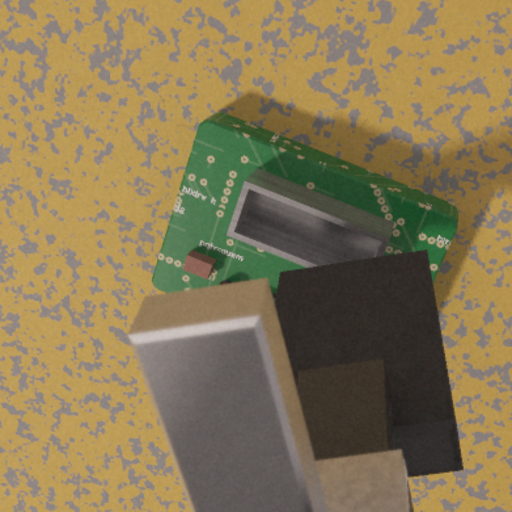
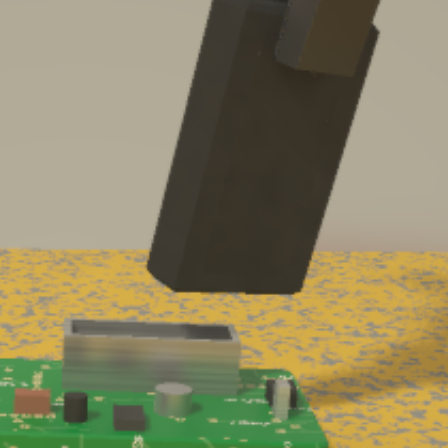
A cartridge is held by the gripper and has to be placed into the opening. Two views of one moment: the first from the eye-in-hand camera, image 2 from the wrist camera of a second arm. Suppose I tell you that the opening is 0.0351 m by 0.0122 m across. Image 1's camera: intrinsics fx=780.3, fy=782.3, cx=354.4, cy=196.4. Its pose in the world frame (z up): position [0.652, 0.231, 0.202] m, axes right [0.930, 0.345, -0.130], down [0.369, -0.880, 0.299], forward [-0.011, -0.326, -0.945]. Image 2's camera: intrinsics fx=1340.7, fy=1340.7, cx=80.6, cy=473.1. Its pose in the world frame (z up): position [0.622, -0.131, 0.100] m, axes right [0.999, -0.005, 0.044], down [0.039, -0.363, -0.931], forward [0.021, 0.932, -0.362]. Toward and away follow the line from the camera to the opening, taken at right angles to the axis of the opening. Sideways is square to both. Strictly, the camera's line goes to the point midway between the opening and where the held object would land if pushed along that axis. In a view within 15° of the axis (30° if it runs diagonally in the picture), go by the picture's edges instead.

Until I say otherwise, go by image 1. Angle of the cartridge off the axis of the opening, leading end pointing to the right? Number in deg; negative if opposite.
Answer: -10
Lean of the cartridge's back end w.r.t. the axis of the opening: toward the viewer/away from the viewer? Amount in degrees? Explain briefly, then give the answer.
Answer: Leading end at (357, 278)
20 mm back along its center line: (357, 328)
If it were straight, that would be at (345, 316)
The difference has a component of 6.9 px away from the viewer
At about 4.26 px/mm, that's 6.9 / 4.26 = 1.6 mm
Its back end leans asin(1.6 / 20) = 5° that way, so its leading end points toward the viewer
Answer: 5° away
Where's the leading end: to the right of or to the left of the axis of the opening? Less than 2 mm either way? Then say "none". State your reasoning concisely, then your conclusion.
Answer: Leading end at (357, 278), opening at (307, 236)
Gap along the axis ≈ 10.6 mm
Pushed straight in, it lands at (362, 261)
Its miss has a component of 60.9 px to the right
Scale that way ≈ 4.04 px/mm
Offset = 60.9 / 4.04 = 15.1 mm
Answer: Right
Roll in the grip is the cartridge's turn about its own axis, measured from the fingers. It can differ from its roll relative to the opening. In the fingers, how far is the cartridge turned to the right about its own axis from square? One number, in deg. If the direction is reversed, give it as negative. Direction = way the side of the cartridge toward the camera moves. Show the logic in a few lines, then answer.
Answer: Across its leading end, its midline runs from (291, 288) to (424, 268)
Square in the fingers, that would run from (291, 288) to (424, 268)
So it's rolled about 0°
Answer: 0
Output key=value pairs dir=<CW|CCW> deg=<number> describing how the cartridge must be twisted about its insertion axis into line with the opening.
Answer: dir=CW deg=30
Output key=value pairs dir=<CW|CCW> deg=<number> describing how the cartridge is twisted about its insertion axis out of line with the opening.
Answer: dir=CCW deg=30
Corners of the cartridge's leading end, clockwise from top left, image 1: (287, 272), (421, 252), (426, 284), (295, 303)
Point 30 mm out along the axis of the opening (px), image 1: (280, 286)
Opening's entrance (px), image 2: (150, 329)
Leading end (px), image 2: (223, 286)
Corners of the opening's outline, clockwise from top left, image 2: (71, 319), (227, 326), (233, 340), (70, 334)
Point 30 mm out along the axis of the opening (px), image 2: (159, 192)
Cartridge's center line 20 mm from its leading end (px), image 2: (247, 196)
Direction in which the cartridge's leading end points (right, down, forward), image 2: [-0.21, 0.88, 0.43]
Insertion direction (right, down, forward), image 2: [-0.04, 0.93, 0.36]
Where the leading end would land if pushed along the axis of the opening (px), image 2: (219, 333)
